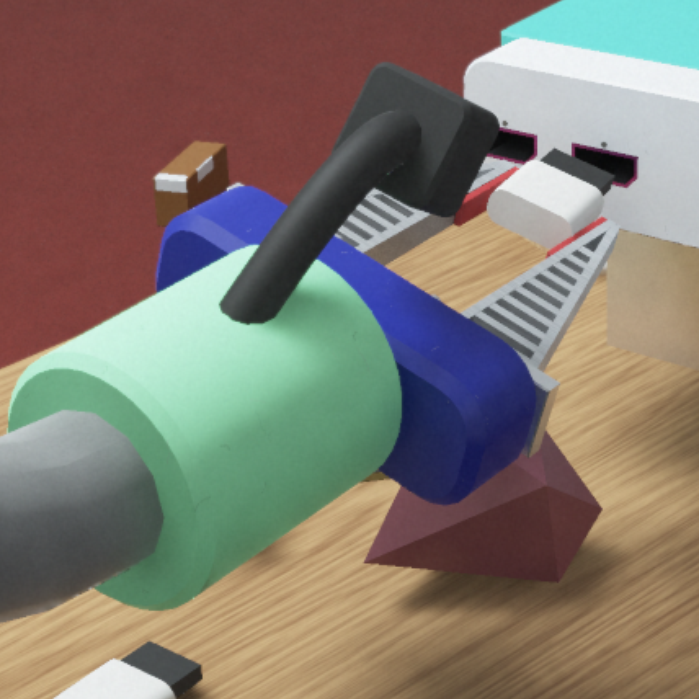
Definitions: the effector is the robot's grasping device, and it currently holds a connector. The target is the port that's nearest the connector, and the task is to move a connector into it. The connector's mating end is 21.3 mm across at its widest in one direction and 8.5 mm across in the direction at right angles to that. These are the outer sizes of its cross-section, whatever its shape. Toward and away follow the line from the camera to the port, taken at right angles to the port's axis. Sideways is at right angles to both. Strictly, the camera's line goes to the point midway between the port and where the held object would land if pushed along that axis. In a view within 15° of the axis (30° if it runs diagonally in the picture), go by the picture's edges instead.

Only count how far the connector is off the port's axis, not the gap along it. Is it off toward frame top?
Yes

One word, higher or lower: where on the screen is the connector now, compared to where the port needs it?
higher

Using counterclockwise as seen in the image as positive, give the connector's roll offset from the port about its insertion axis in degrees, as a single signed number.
-17.6

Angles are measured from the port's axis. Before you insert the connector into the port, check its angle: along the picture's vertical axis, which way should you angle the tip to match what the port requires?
Down

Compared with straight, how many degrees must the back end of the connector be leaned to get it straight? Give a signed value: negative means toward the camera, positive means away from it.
+7.0°

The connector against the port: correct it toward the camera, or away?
toward the camera
